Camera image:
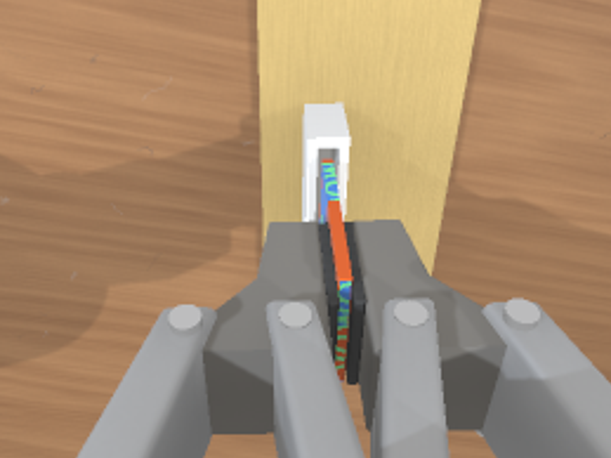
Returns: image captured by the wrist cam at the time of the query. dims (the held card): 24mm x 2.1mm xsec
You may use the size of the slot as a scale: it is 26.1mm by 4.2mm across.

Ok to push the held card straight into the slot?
Yes. It's lined up and straight, so guide it straight in.

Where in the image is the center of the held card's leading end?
[325, 209]

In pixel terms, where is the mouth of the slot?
[326, 202]

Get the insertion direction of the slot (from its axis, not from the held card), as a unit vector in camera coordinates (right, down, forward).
[0.00, -0.58, 0.82]

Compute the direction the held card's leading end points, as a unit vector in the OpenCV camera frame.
[0.00, -0.57, 0.82]

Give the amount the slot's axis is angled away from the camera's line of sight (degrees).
38

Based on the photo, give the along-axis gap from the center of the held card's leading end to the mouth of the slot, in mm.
1.7

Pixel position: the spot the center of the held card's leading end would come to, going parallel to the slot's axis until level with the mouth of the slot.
[324, 204]
